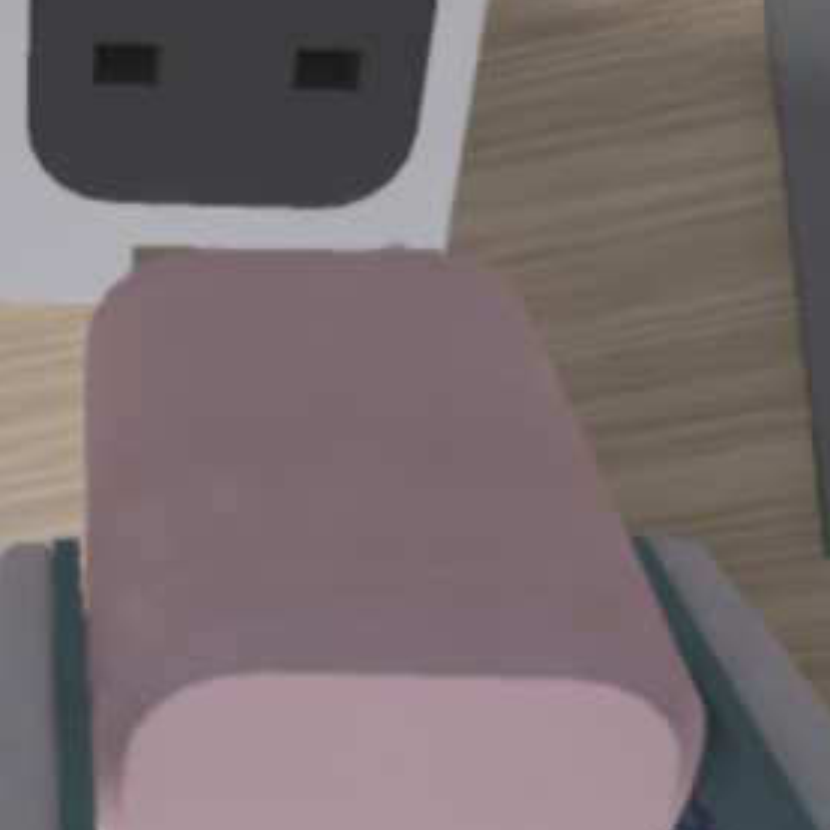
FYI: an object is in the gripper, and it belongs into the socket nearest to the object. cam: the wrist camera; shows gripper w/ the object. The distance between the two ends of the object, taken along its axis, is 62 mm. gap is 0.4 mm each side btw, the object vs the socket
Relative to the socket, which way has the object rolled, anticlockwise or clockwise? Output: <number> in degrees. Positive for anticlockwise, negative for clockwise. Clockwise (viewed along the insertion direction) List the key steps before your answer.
Across its tip, its midline runs from [130, 260] to [434, 264]
Matched to the socket, that would run from [131, 258] to [434, 267]
So it's rolled about 1° anticlockwise
Final answer: +1
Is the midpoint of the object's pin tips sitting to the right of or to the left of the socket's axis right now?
right
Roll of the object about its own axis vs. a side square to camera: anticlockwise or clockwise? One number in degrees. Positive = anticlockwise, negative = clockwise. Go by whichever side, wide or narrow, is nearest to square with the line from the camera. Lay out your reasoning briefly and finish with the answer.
Across its tip, its midline runs from [130, 260] to [434, 264]
Square to the camera, that would run from [134, 292] to [434, 231]
So it's rolled about 15° clockwise
Final answer: -15
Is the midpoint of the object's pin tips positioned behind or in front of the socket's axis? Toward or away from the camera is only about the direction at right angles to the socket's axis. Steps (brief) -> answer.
Tip at [282, 262], socket at [226, 66]
Gap along the axis ≈ 32.9 mm
Pushed straight in, it lands at [249, 109]
Its miss has a component of 46.5 px away from the viewer
Scale that way ≈ 8.17 px/mm
Offset = 46.5 / 8.17 = 5.7 mm
Final answer: behind
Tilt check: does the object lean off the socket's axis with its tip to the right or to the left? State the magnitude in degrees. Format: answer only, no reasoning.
0 degrees
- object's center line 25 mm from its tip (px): [316, 424]
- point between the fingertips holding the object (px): [344, 570]
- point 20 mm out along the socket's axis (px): [243, 150]
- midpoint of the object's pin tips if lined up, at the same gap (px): [255, 214]
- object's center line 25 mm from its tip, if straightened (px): [316, 424]
